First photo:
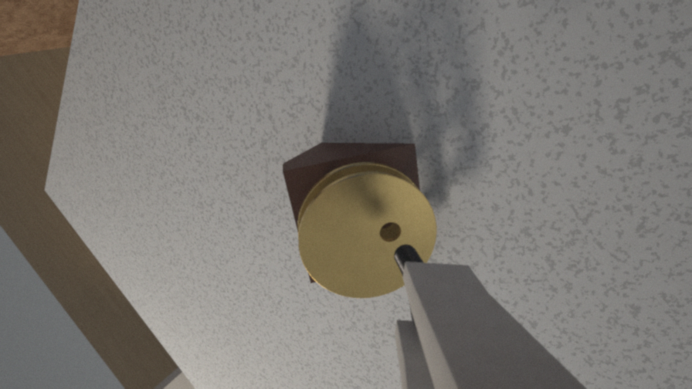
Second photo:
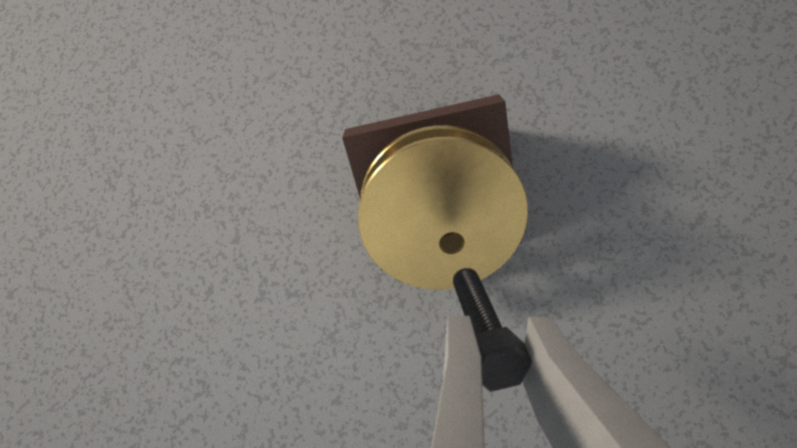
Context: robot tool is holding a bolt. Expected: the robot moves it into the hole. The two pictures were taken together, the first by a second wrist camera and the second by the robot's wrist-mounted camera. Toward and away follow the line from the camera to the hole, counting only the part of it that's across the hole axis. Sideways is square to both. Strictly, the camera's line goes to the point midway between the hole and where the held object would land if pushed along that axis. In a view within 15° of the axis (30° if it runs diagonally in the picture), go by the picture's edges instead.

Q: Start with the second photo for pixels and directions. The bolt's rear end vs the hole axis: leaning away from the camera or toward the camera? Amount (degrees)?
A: toward, 1°
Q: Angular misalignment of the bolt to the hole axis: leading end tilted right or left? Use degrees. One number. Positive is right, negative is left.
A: -5
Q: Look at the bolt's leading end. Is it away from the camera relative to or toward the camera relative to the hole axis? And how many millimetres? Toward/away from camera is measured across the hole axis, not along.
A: away, 0.7 mm
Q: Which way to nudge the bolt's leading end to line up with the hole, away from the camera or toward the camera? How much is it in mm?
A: toward, 0.7 mm
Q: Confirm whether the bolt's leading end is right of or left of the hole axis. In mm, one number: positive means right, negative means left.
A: 2.1
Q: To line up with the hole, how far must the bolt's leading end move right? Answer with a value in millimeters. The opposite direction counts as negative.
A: -2.1
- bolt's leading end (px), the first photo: (404, 254)
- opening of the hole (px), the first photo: (390, 232)
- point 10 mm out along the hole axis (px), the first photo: (395, 241)
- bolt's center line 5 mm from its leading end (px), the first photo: (407, 259)
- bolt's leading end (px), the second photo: (465, 278)
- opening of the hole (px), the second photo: (451, 243)
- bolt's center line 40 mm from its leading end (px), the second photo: (495, 353)
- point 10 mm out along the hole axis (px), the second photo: (454, 256)
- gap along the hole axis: 25.4 mm
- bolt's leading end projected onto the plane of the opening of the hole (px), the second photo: (457, 243)
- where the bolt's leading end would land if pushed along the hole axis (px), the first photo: (391, 228)
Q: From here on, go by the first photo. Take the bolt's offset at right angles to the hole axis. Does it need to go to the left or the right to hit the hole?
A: left
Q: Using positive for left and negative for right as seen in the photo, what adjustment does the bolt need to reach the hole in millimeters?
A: +1.2 mm
